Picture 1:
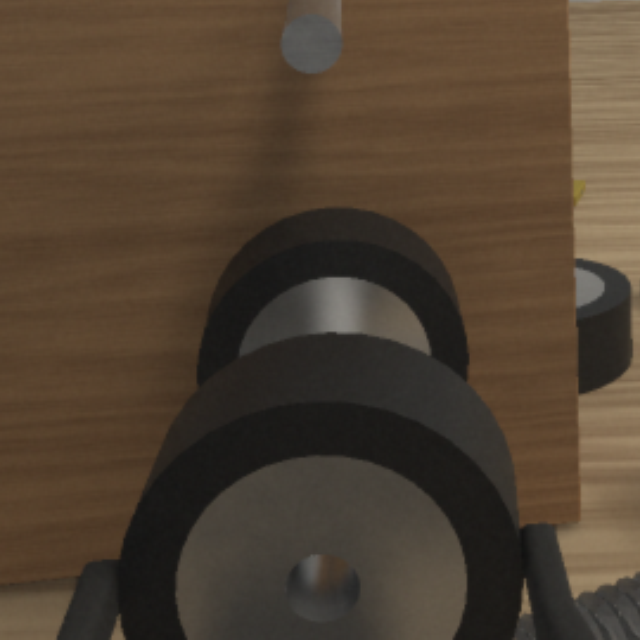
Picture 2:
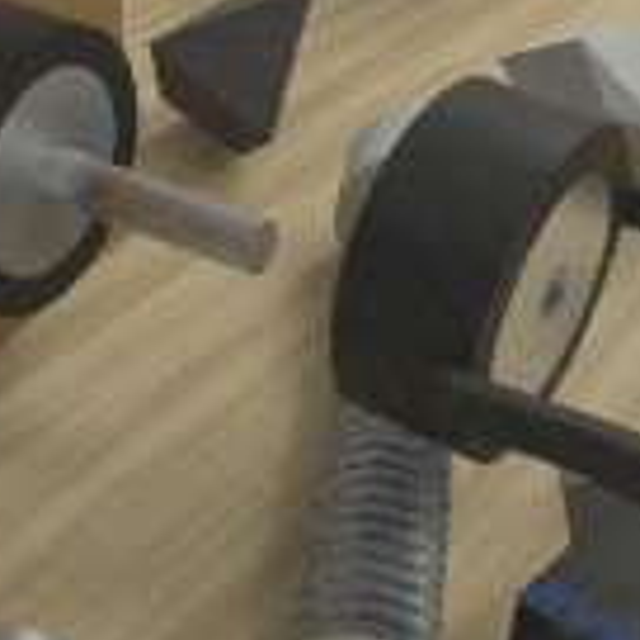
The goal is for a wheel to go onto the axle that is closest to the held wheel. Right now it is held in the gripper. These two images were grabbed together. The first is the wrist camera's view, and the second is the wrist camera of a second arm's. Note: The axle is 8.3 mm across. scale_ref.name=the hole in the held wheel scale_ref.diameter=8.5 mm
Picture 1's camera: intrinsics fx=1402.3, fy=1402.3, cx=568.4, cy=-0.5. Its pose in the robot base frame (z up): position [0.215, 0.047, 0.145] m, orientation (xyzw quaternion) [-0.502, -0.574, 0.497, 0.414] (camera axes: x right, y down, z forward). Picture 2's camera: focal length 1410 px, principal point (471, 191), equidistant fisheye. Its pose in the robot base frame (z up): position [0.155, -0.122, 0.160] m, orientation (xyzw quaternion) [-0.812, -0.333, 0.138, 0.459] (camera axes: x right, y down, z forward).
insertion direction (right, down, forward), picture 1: [-0.16, -0.16, 0.97]
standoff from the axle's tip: 23.7 mm
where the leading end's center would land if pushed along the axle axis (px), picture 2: (265, 189)
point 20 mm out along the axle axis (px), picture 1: (335, 550)
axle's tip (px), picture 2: (263, 247)
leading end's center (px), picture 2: (422, 241)
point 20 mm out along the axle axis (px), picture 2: (391, 292)
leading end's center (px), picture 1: (336, 498)
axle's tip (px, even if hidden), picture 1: (335, 476)
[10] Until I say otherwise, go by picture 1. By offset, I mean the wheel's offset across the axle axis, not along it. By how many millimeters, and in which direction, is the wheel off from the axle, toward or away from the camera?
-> 9.2 mm toward the camera
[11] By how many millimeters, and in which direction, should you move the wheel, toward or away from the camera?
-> 9.2 mm away from the camera
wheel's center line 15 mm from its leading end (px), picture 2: (524, 284)
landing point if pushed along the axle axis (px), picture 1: (336, 415)
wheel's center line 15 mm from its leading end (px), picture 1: (325, 567)
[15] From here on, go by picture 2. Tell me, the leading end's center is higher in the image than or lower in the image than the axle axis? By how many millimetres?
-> higher, 7.6 mm
